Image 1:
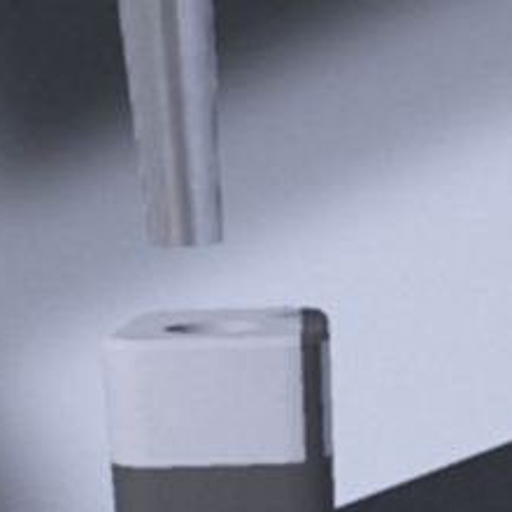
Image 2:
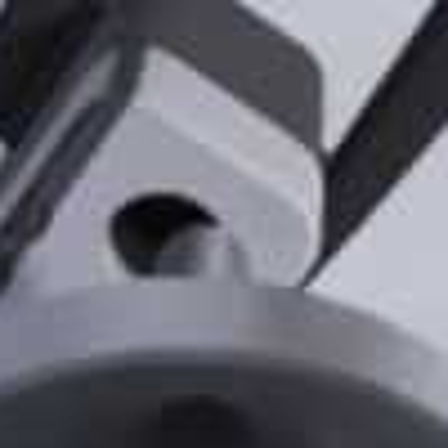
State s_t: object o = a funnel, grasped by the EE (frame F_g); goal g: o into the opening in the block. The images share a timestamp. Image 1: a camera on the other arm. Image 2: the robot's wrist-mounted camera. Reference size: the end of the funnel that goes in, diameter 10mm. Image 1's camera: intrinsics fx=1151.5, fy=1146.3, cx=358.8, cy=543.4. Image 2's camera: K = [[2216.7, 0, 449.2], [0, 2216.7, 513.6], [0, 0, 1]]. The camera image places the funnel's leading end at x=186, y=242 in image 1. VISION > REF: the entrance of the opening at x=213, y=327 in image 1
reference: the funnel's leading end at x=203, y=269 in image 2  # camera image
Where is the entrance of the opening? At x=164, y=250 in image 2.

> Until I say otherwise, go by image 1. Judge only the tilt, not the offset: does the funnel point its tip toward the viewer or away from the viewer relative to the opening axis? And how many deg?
4 deg away
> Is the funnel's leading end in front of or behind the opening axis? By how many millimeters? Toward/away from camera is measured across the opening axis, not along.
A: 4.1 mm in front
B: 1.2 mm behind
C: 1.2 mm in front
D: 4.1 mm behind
A
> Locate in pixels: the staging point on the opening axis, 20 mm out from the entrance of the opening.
x=202, y=141
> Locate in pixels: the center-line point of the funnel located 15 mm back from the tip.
x=173, y=93
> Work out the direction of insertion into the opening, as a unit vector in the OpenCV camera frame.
[0.02, 0.96, 0.29]
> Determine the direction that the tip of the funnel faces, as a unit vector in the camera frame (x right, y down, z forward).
[0.04, 0.93, 0.36]
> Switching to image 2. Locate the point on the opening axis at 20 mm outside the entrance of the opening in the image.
x=147, y=345
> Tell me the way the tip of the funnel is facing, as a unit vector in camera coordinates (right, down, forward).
[-0.09, -0.46, 0.89]
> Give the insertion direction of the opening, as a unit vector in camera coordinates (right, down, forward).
[-0.04, -0.49, 0.87]
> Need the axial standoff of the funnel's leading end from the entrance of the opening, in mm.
9.6
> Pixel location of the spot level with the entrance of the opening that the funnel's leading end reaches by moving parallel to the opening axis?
x=209, y=227
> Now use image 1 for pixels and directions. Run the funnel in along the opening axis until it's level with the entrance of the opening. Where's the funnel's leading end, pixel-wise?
x=192, y=332
